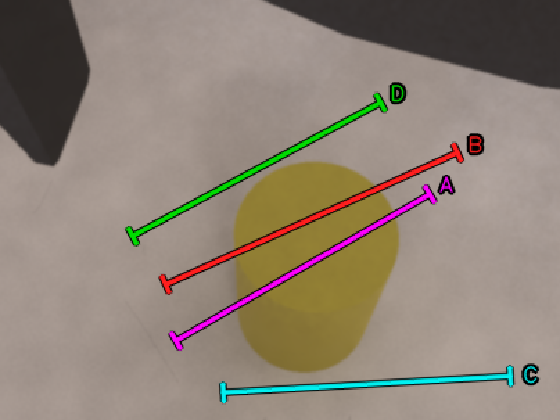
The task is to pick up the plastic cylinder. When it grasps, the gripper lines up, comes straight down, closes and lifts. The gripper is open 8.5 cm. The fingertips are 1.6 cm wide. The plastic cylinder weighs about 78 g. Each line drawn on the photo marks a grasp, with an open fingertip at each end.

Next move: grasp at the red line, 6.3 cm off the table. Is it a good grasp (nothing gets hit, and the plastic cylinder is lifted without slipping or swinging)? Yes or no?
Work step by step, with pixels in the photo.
Open fingertips: [165, 284] and [457, 152]
Way in: clear.
Between the pads: nothing. They close 0.2 cm short of it.
Answer: No
